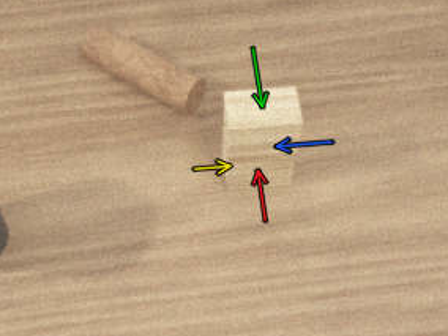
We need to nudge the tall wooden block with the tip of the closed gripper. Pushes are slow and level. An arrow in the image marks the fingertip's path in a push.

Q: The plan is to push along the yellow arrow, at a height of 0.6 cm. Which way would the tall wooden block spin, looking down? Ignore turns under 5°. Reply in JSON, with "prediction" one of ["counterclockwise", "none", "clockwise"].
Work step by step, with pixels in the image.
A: The push goes from (194, 169) to (230, 166).
In the image, it goes mostly right.
The center of mass is at (259, 141). Projected to the push's height, it's at (256, 165).
The push's line passes through the center of mass.
Pushing right, through the center of mass, slides it with almost no turn.
Answer: {"prediction": "none"}
